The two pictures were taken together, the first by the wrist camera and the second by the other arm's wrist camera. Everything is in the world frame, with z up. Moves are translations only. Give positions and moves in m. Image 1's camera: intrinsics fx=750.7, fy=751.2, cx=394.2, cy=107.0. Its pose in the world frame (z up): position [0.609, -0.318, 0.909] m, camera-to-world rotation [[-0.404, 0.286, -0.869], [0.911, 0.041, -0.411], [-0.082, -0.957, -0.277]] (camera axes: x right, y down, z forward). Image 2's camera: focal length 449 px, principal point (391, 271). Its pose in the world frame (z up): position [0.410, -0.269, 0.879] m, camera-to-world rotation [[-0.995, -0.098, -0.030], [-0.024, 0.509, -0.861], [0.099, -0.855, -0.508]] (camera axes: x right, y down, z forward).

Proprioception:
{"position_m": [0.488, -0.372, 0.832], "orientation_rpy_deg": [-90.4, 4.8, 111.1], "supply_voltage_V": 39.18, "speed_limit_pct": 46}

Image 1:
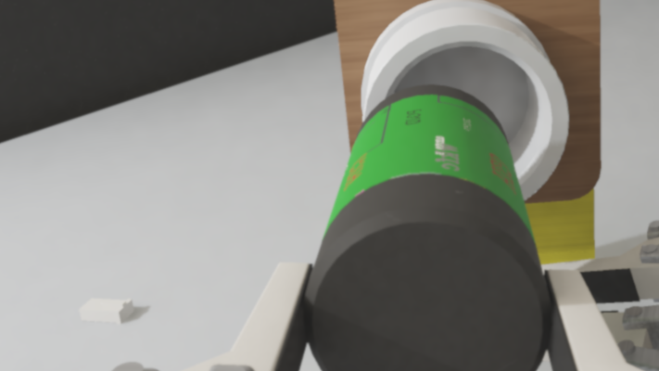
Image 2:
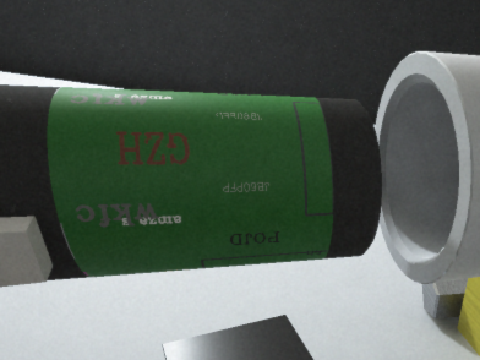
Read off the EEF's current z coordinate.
0.832

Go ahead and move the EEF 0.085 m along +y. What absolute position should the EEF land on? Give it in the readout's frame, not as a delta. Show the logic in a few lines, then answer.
Now at [0.488, -0.372, 0.832]
Move by [0.000, 0.085, 0.000]
x: 0.488 + 0.000 = 0.488
y: -0.372 + 0.085 = -0.287
z: 0.832 + 0.000 = 0.832
So: [0.488, -0.287, 0.832]
